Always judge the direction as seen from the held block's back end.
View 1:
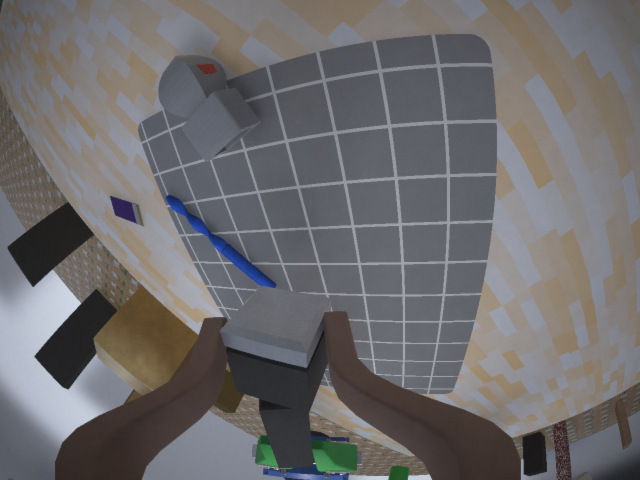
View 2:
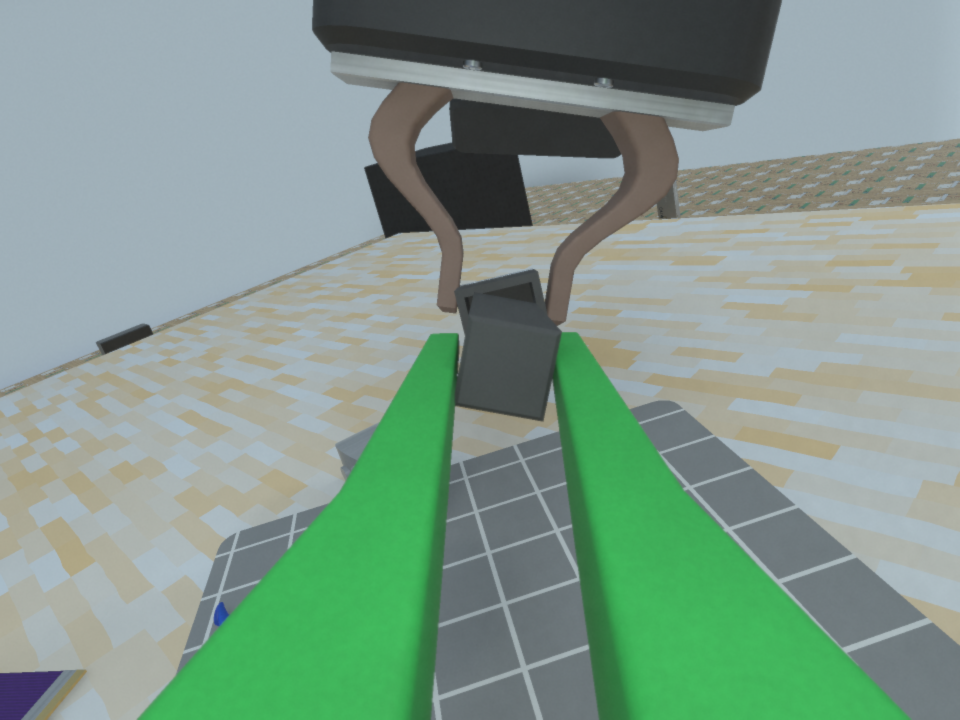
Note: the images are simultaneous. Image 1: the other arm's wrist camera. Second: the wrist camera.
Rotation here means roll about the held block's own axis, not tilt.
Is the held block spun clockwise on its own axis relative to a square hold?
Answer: yes
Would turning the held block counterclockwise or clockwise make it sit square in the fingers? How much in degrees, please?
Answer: 11° counterclockwise
